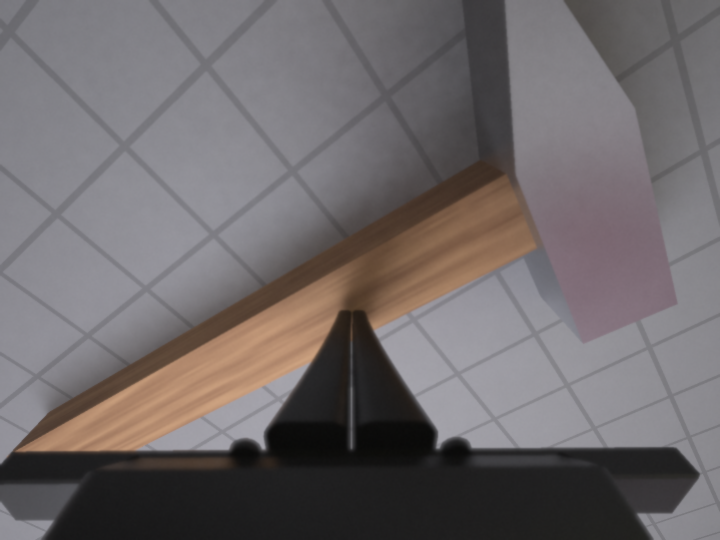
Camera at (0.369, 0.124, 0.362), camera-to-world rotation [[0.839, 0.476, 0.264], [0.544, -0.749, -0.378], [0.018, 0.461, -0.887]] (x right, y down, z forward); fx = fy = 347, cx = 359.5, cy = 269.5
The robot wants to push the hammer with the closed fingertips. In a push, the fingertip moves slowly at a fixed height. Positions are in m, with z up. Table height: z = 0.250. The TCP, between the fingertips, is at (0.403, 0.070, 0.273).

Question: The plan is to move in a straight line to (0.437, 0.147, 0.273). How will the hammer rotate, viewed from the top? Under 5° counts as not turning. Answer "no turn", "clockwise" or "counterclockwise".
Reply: no turn
